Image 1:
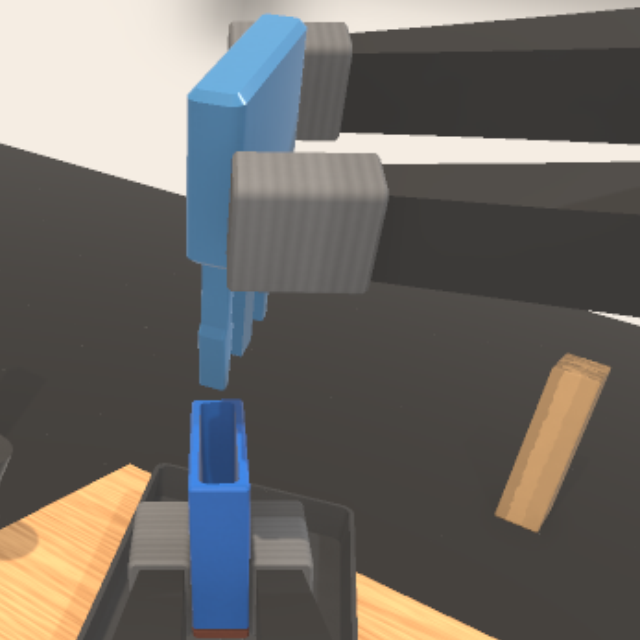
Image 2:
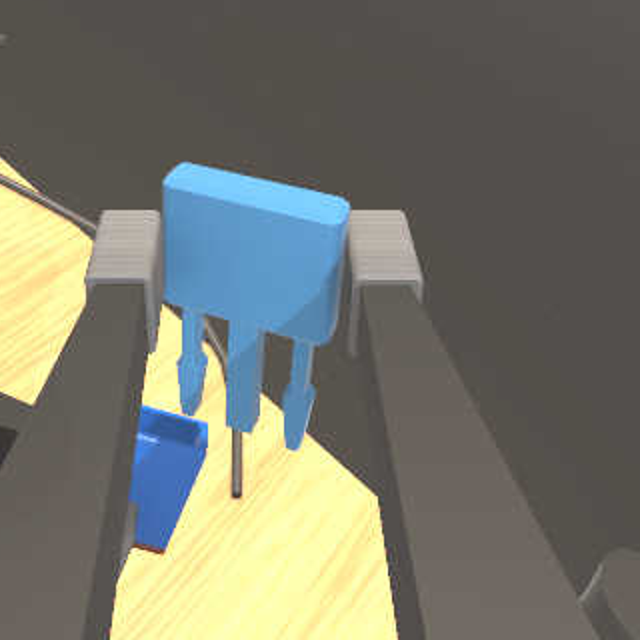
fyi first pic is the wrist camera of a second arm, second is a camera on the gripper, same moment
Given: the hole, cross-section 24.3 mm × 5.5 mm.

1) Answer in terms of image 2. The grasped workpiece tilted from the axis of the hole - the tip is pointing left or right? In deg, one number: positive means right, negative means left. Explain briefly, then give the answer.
Tip at (242, 424)
30 mm back along its center line: (250, 276)
If it were straight, that would be at (306, 280)
The difference has a component of 53.8 px left
At about 6.69 px/mm, that's 53.8 / 6.69 = 8.0 mm
Its rear end leans asin(8.0 / 30) = 15° that way, so its tip points right
Answer: 15
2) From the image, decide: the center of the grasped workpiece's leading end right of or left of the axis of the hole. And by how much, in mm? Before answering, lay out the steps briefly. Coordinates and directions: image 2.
Tip at (242, 424), hole at (133, 417)
Gap along the axis ≈ 7.2 mm
Pushed straight in, it lands at (228, 455)
Its miss has a component of 102.3 px right
Scale that way ≈ 5.93 px/mm
Offset = 102.3 / 5.93 = 17.3 mm
Answer: Right, 17.3 mm
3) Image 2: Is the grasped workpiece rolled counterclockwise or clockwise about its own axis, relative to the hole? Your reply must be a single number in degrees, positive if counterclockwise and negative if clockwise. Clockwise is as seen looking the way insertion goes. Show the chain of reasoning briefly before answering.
Across its tip, its midline runs from (185, 405) to (301, 443)
Matched to the hole, that would run from (180, 420) to (304, 427)
So it's rolled about 21° clockwise
Answer: -21
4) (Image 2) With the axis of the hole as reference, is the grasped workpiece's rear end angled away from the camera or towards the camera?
Towards
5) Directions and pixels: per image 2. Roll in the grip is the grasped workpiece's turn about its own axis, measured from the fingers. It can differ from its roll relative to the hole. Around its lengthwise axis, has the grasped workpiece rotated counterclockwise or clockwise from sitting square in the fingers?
Clockwise
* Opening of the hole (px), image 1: (218, 439)
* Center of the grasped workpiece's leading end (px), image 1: (233, 347)
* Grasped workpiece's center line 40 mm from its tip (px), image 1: (248, 96)
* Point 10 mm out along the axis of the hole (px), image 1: (217, 376)
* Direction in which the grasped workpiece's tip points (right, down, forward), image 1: [0.02, 0.70, 0.71]
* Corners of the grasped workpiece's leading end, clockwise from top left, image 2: (190, 397), (305, 434), (297, 452), (180, 413)
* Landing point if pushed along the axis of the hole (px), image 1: (234, 388)
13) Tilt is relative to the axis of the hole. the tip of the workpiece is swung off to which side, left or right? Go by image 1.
left
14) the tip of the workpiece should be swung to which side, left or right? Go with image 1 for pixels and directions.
right
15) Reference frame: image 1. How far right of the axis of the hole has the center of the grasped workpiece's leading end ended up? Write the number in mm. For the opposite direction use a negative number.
2.5
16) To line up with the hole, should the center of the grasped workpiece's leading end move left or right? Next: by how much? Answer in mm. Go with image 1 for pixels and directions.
Left, 2.5 mm
